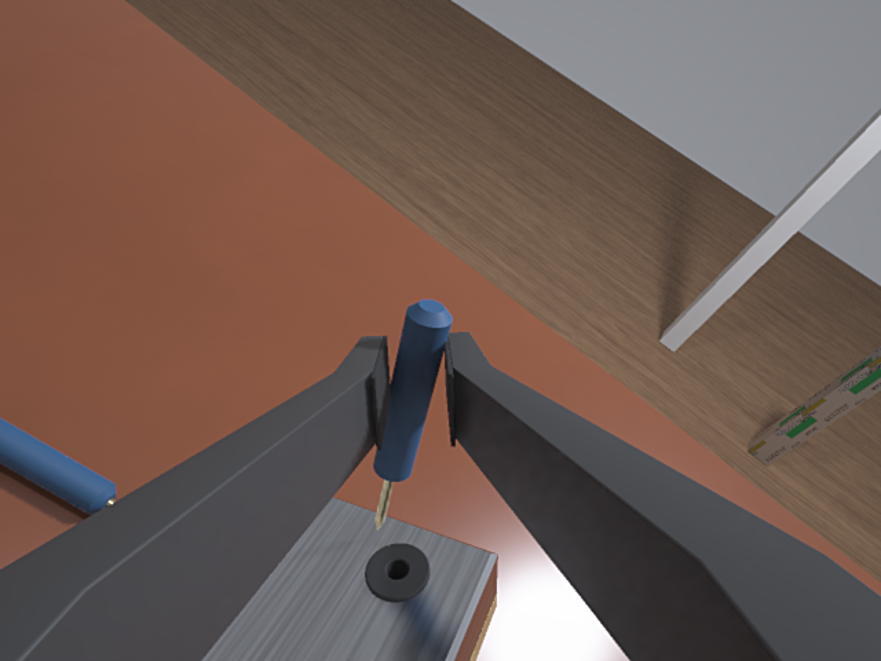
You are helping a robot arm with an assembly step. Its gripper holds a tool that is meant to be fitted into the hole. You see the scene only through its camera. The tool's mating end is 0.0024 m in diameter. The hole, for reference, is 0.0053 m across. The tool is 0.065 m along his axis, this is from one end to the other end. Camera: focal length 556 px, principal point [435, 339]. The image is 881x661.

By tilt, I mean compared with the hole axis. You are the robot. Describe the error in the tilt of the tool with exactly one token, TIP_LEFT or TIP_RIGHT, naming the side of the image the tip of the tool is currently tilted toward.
TIP_LEFT
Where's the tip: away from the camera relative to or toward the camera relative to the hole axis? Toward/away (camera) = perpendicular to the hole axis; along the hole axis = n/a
Away
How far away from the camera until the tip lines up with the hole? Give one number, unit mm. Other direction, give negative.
-11.0
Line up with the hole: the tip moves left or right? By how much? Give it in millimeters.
Right, 3.6 mm
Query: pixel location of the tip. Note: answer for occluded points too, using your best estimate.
[377, 529]
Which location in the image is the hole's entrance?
[397, 569]
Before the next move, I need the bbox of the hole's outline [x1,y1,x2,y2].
[386, 559, 408, 579]
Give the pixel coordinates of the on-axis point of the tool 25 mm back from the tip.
[394, 457]
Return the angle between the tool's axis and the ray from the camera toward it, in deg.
39.3°
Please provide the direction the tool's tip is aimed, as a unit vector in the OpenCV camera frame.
[-0.21, 0.83, 0.52]
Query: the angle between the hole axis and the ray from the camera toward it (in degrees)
36.0°
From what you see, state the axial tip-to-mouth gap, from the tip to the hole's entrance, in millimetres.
1.6 mm
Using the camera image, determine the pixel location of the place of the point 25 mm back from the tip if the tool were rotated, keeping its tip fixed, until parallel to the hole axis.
[367, 456]
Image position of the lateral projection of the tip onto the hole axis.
[396, 565]
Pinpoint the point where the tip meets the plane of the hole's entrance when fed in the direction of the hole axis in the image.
[378, 533]
